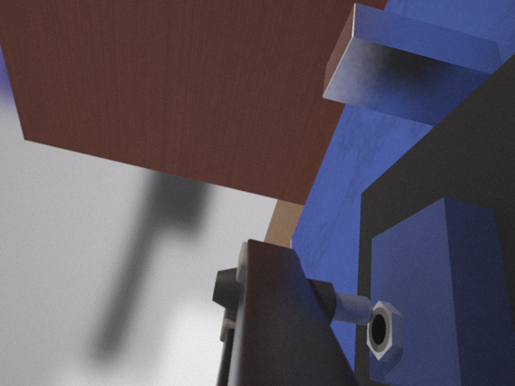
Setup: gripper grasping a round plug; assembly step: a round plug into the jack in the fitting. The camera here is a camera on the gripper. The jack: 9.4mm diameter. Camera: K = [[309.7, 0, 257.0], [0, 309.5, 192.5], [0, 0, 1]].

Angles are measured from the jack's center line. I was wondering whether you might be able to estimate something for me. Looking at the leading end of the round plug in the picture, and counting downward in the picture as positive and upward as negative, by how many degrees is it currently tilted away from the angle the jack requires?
-2°
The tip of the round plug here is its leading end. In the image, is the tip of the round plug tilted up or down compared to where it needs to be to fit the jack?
up
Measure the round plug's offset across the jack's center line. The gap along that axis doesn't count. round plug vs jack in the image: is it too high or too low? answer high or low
high
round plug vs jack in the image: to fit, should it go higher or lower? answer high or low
low
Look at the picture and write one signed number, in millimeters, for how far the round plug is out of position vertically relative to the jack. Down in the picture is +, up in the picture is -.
-4.7 mm
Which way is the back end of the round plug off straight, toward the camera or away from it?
Away from the camera, by 2°.
